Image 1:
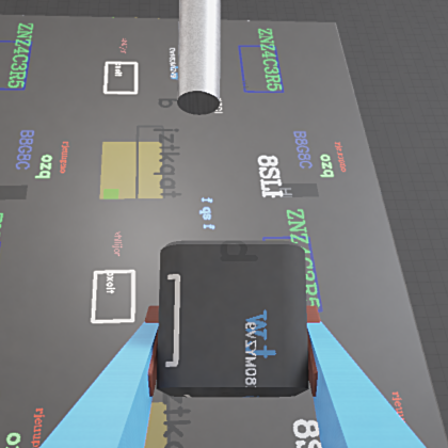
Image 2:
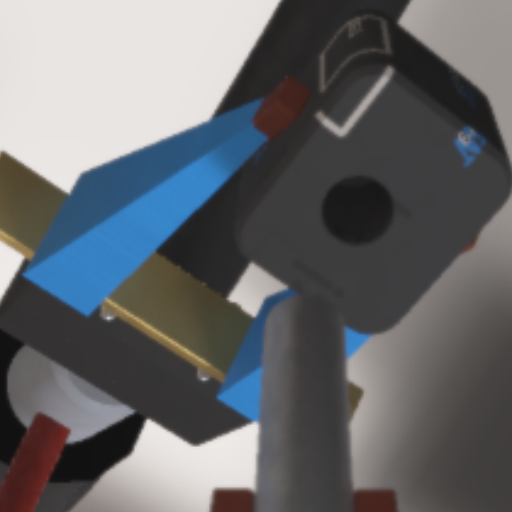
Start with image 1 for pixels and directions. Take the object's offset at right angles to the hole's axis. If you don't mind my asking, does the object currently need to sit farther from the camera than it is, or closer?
farther
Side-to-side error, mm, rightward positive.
-9 mm
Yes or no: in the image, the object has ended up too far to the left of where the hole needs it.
Yes
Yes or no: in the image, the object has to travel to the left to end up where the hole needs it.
No
